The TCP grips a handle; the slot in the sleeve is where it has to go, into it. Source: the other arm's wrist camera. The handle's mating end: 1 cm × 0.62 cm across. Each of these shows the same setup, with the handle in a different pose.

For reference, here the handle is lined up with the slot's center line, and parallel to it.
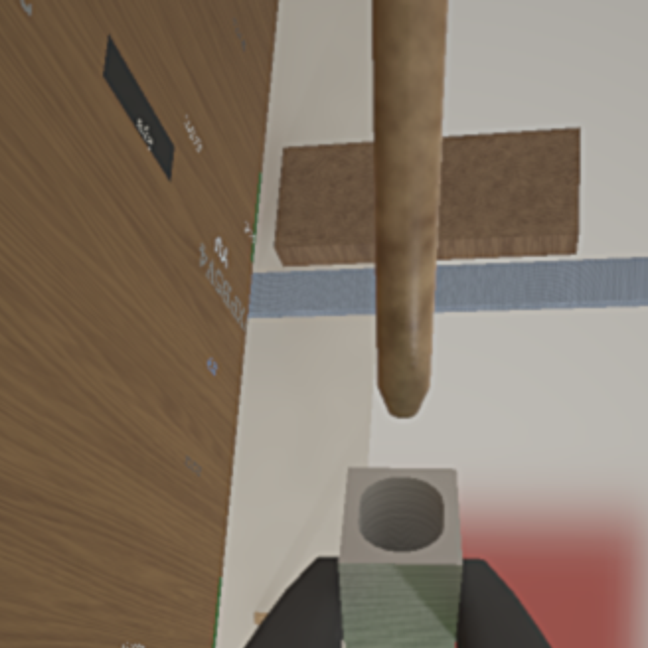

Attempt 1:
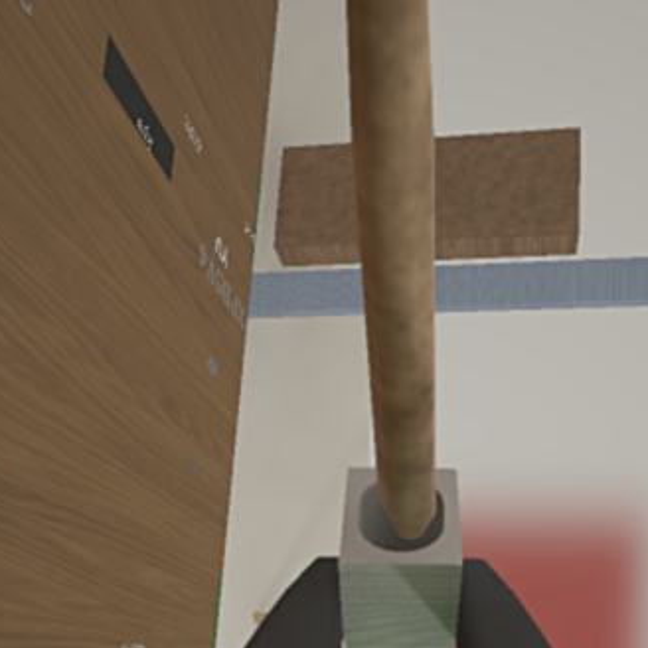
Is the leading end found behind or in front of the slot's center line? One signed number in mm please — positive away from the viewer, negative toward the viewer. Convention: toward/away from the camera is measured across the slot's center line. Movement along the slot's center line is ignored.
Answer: -3.0
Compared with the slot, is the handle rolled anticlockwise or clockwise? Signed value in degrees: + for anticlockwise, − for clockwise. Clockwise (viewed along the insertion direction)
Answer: 19
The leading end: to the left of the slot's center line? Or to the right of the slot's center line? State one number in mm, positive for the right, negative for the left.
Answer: 0.8
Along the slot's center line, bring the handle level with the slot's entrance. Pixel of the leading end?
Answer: (407, 527)
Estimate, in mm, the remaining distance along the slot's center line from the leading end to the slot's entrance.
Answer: 0.6 mm

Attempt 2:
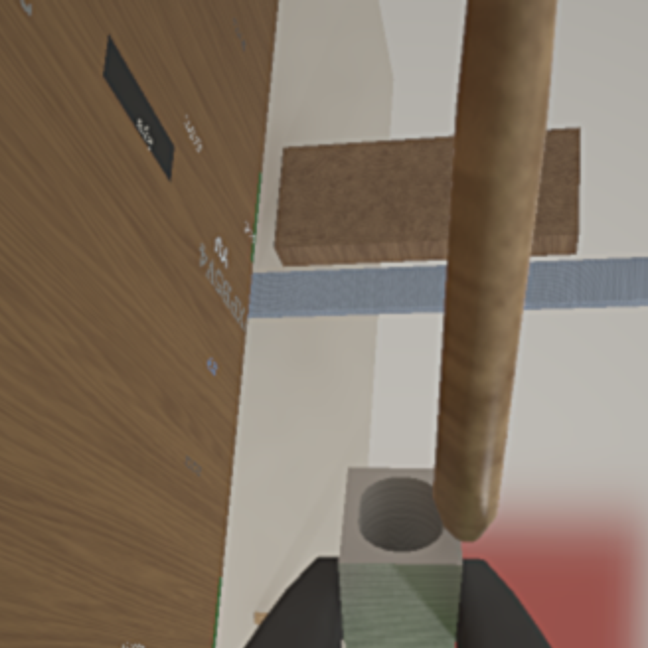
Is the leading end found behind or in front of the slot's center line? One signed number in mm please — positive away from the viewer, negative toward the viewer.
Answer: -4.8
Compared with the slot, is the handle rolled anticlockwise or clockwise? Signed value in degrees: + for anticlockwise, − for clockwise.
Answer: 28
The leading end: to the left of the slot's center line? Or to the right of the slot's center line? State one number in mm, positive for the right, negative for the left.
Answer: 8.1
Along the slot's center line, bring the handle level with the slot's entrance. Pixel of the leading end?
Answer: (461, 539)
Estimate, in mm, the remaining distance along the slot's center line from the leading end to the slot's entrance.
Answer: 1.8 mm

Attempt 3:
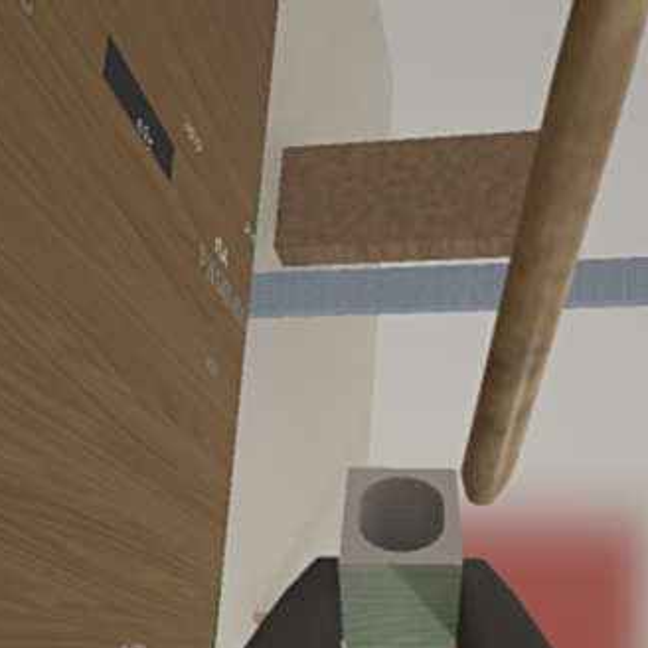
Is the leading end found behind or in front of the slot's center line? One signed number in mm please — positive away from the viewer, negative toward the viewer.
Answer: -0.7
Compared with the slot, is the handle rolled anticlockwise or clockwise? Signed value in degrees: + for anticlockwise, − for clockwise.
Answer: -20
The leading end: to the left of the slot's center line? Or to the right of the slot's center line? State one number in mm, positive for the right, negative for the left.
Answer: 10.5
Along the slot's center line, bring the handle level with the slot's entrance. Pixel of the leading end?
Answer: (478, 520)
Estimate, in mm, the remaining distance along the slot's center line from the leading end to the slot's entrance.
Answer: 5.0 mm
